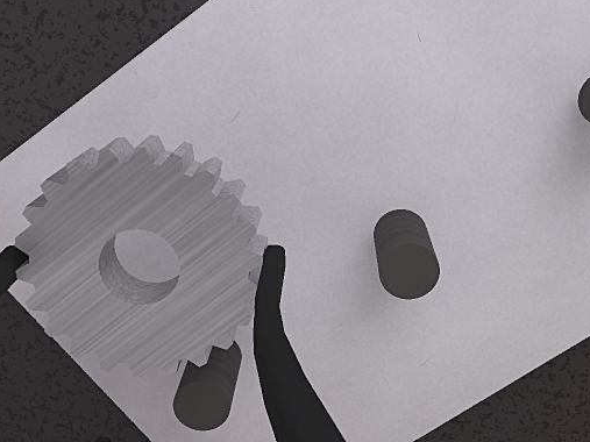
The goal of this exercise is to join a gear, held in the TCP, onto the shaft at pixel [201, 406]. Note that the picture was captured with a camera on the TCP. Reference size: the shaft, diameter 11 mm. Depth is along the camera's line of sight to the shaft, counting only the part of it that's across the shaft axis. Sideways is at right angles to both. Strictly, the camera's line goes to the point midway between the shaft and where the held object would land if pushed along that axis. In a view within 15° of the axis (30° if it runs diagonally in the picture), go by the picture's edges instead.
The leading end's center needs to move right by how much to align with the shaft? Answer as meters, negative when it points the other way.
+0.019
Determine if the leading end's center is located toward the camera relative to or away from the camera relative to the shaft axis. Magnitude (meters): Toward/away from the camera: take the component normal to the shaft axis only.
toward, 0.028 m
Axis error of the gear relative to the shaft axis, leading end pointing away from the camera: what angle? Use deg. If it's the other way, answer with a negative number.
+2
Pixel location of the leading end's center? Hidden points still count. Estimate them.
(152, 247)
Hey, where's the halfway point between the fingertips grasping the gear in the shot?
(148, 253)
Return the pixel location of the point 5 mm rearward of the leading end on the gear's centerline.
(145, 258)
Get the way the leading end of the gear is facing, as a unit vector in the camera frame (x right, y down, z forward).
[0.00, -0.26, 0.97]
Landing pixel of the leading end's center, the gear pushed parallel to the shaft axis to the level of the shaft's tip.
(154, 244)
